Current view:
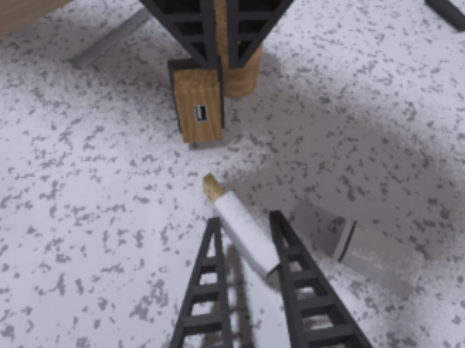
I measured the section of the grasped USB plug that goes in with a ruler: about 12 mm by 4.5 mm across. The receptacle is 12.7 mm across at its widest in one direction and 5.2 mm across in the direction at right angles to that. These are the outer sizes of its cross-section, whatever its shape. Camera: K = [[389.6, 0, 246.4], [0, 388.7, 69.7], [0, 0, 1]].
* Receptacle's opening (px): (201, 113)
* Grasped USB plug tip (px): (206, 181)
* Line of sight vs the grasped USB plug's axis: 67 degrees
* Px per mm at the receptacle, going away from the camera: 1.2
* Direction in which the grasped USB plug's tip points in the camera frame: [-0.61, -0.59, 0.52]
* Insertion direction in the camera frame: [-0.15, -0.70, 0.70]
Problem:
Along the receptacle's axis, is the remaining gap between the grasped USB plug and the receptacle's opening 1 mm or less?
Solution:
No
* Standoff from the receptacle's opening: 3.91 cm
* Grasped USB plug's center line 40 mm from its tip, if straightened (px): (214, 278)
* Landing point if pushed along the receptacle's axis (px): (200, 113)
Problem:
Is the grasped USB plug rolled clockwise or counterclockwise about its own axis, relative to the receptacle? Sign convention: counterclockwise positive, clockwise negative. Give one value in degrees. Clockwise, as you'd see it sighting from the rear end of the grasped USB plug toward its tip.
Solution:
-3
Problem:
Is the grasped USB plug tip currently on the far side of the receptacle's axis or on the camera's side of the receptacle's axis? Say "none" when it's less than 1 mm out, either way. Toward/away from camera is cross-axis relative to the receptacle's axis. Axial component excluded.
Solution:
none
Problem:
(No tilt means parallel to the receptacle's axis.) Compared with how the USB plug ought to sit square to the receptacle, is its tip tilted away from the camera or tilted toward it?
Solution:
Toward it
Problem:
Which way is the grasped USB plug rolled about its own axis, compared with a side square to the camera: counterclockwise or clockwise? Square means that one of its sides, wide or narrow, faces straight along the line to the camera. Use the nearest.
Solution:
Clockwise
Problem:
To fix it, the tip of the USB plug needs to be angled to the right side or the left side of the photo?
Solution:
It needs to be angled to the right side.
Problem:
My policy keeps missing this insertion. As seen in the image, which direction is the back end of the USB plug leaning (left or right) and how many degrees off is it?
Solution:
Right, 30 degrees
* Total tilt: 30 degrees
